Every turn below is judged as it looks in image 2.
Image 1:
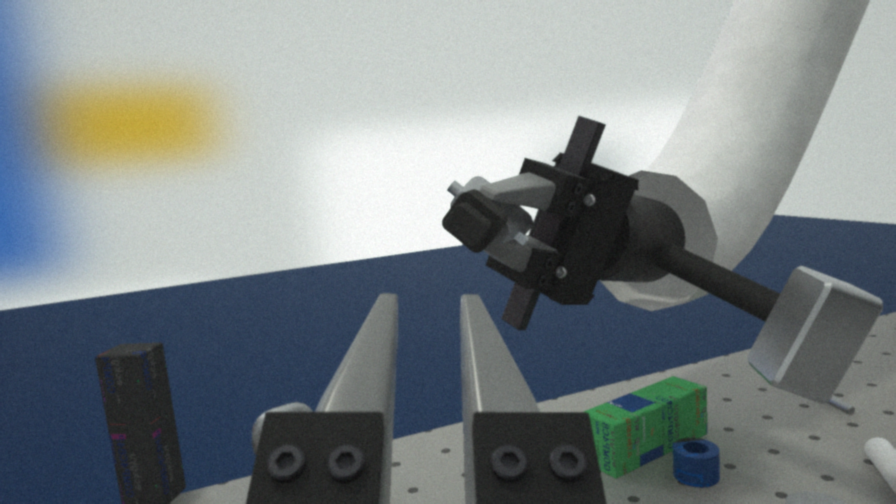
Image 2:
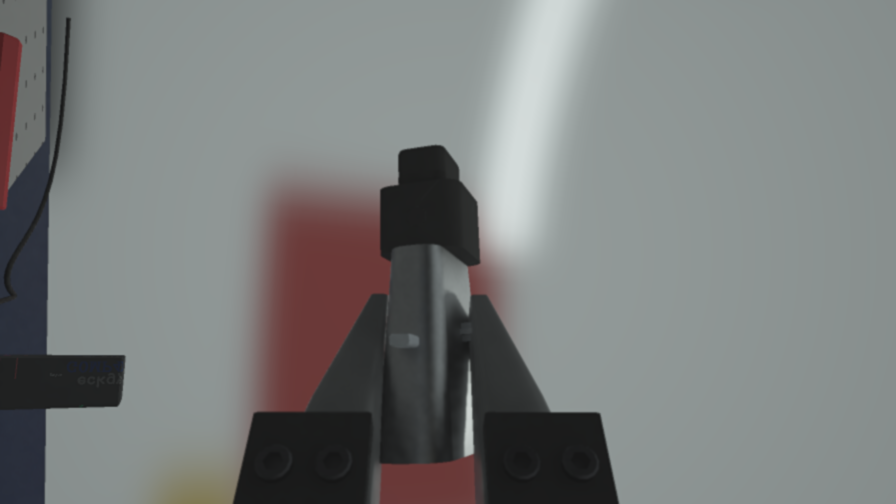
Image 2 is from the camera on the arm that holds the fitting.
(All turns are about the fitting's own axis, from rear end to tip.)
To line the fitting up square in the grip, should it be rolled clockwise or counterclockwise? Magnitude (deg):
18 deg clockwise
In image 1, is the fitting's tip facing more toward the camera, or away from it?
toward
